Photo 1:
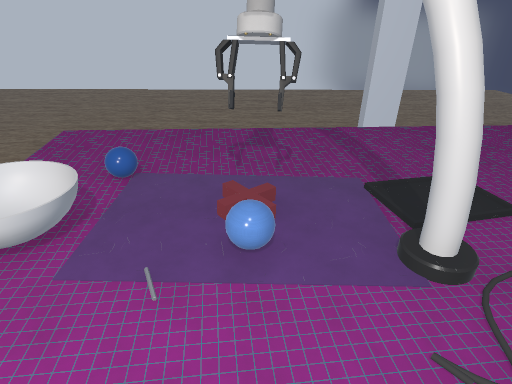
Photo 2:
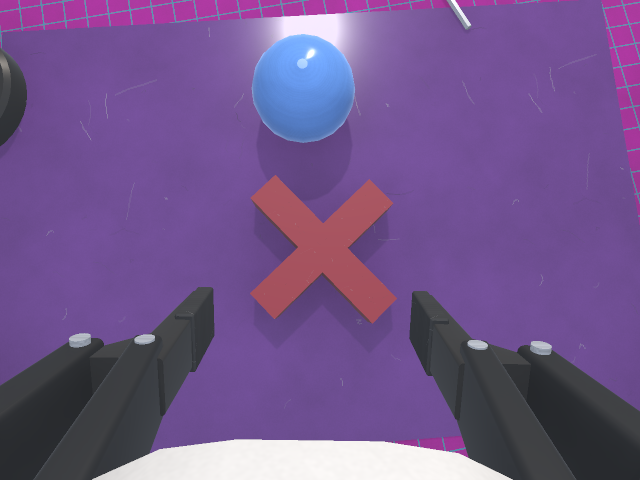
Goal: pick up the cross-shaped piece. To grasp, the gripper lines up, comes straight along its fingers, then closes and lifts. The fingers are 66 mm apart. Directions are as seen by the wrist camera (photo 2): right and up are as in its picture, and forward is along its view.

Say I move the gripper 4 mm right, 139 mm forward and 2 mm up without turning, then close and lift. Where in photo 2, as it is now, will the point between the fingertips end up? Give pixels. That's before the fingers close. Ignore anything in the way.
(322, 275)

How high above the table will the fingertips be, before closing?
10 mm

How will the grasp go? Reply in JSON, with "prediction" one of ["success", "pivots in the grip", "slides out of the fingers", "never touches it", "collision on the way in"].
{"prediction": "collision on the way in"}
